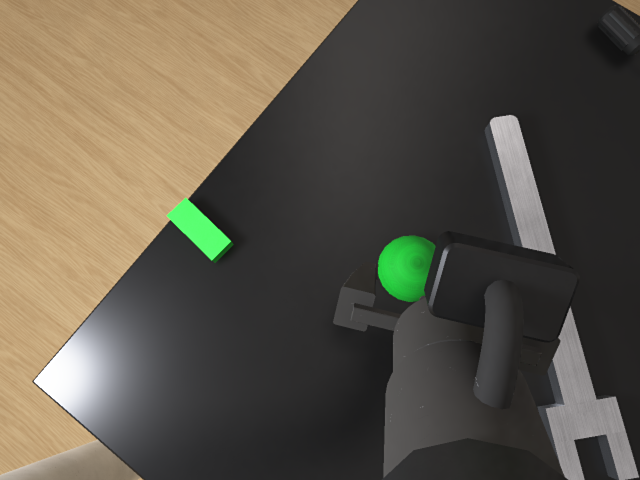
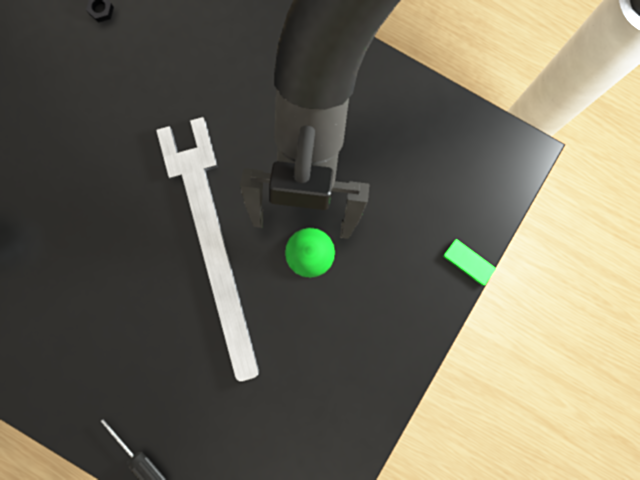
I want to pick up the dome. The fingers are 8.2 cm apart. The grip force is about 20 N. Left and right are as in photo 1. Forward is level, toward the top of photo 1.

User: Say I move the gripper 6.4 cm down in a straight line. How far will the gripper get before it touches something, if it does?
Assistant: About 5.4 cm
